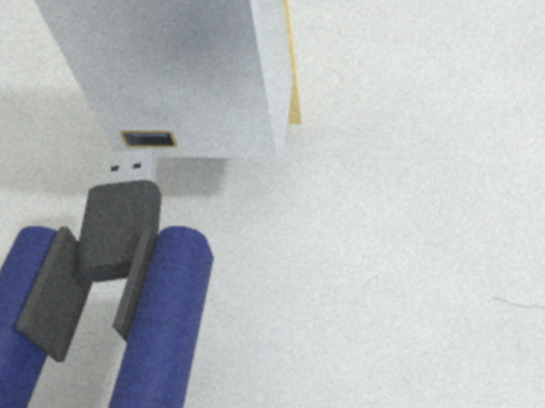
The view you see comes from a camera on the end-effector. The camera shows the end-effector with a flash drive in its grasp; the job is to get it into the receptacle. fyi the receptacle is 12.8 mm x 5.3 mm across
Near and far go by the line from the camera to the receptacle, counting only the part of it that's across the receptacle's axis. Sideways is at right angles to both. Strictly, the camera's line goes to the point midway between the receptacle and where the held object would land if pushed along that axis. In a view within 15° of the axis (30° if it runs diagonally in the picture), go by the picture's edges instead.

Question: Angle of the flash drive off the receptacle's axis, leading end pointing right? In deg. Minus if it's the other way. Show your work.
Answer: Leading end at (131, 156)
30 mm back along its center line: (117, 255)
If it were straight, that would be at (93, 255)
The difference has a component of 21.7 px right
At about 4.9 px/mm, that's 21.7 / 4.9 = 4.4 mm
Its back end leans asin(4.4 / 30) = 8° that way, so its leading end points left
So: -8
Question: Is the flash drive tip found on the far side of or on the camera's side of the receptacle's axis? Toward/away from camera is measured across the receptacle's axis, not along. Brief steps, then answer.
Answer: Leading end at (131, 156), receptacle at (149, 139)
Gap along the axis ≈ 9.4 mm
Pushed straight in, it lands at (141, 130)
Its miss has a component of 5.8 px towards the camera
Scale that way ≈ 2.38 px/mm
Offset = 5.8 / 2.38 = 2.4 mm
So: camera's side
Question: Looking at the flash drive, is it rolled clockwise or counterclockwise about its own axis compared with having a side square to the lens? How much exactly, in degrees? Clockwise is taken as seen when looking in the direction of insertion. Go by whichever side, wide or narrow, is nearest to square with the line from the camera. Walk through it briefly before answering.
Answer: Across its leading end, its midline runs from (107, 158) to (155, 153)
Square to the camera, that would run from (105, 152) to (156, 159)
So it's rolled about 22° counterclockwise
So: counterclockwise, 22°
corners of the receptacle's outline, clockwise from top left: (122, 132), (170, 132), (175, 145), (128, 145)
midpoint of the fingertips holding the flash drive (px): (120, 247)
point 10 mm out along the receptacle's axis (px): (139, 166)
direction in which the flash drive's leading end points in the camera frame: [-0.18, -0.76, 0.62]
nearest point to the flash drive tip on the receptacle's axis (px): (140, 164)
